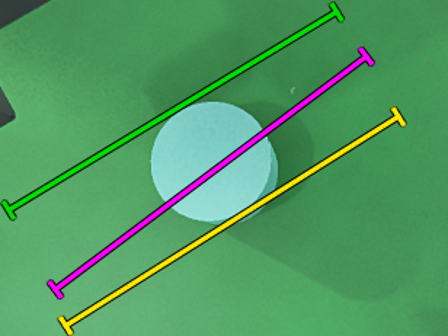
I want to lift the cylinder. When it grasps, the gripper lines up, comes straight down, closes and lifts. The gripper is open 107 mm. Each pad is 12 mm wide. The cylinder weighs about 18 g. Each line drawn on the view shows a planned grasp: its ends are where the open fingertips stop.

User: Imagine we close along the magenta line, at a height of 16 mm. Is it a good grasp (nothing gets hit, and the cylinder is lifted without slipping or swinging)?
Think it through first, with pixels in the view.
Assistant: Open fingertips: (55, 289) and (366, 56)
Way in: clear.
The fingers overlap it by 9 mm from their tips.
Width at the pads: 31 mm
Once gripped, the pads press on it head-on.
Weight: about 18 g
Center of mass: (218, 166), 1 mm horizontally from the middle of where it's gripped
The pads can hold that.
Answer: Yes
